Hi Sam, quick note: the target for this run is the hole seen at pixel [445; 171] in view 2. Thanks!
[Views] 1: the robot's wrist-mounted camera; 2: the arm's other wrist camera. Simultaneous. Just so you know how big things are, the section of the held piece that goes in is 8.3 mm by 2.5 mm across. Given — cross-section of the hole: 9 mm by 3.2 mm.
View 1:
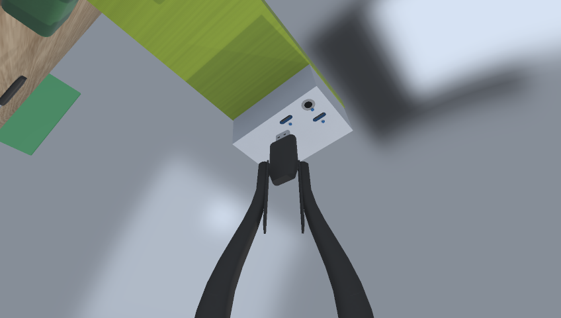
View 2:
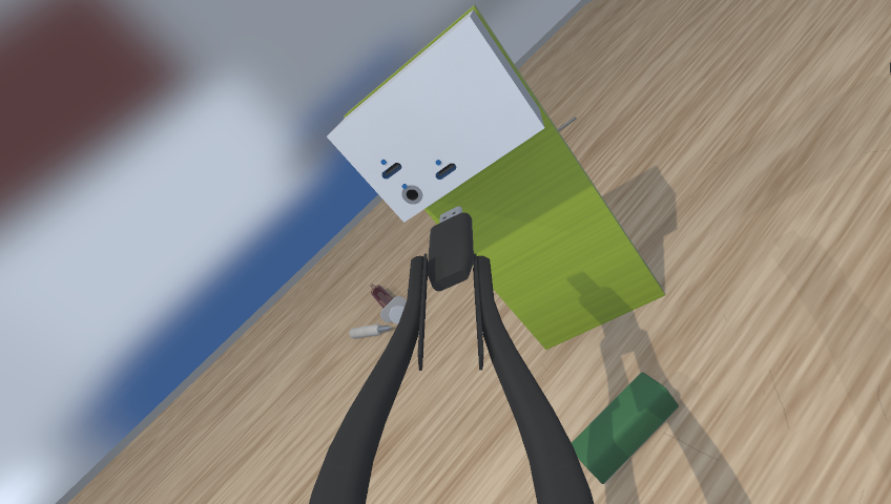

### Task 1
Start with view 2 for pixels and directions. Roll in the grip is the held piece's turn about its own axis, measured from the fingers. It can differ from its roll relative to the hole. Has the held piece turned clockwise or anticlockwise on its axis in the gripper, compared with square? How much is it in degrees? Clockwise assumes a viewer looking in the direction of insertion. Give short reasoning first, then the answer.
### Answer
Across its tip, its midline runs from (440, 218) to (461, 207)
Square in the fingers, that would run from (438, 212) to (463, 212)
So it's rolled about 31° anticlockwise
Final answer: Anticlockwise, 31°
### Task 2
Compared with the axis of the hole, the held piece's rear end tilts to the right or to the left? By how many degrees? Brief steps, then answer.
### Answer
Tip at (451, 212)
30 mm back along its center line: (450, 270)
If it were straight, that would be at (441, 262)
The difference has a component of 10.1 px to the right
At about 3.54 px/mm, that's 10.1 / 3.54 = 2.9 mm
Its rear end leans asin(2.9 / 30) = 6° that way, so its tip points to the left
Final answer: Right, 6°
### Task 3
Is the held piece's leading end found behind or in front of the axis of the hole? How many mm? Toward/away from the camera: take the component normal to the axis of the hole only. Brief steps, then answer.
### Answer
View 2: tip at (451, 212), hole at (445, 171)
View 1: tip at (282, 133), hole at (286, 119)
Let g be the gap along the axis, d the offset away from view 2's camera, and s the offset to the right in view 2
s ≈ 4.9 mm
In view 2 it looks 12.9 mm out along the axis: 0.4 g + 0.92 d - 0.03 s = 12.9
In view 1 it looks 7.1 mm out along the axis: 0.62 g - 0.74 d - 0.25 s = 7.1
Solving: g = 20.0 mm, d = 5.5 mm
Final answer: Behind, 5.5 mm
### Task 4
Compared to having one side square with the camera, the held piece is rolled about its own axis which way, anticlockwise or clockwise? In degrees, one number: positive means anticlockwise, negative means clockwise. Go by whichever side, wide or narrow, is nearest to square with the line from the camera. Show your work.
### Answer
Across its tip, its midline runs from (440, 218) to (461, 207)
Square to the camera, that would run from (438, 212) to (463, 213)
So it's rolled about 32° anticlockwise
Final answer: 32
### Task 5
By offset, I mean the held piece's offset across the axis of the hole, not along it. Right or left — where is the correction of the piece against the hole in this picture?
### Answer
Left
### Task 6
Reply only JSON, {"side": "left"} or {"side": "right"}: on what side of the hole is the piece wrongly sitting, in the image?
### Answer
{"side": "right"}
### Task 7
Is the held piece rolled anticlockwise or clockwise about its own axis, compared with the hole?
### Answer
Clockwise
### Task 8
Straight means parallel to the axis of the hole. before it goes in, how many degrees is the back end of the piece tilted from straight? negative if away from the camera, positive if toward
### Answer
-4°
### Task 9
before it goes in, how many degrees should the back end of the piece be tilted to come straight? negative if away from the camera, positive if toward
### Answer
+4°
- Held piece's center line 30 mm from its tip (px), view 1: (283, 172)
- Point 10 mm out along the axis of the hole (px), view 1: (287, 130)
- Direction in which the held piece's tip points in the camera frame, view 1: [-0.01, -0.64, 0.77]
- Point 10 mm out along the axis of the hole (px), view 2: (442, 182)
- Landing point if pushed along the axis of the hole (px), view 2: (455, 188)
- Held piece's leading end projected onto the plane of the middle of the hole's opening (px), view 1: (279, 111)
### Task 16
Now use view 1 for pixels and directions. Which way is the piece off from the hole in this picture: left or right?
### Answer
left
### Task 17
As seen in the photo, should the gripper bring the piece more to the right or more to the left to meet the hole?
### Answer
It should bring it more to the right.
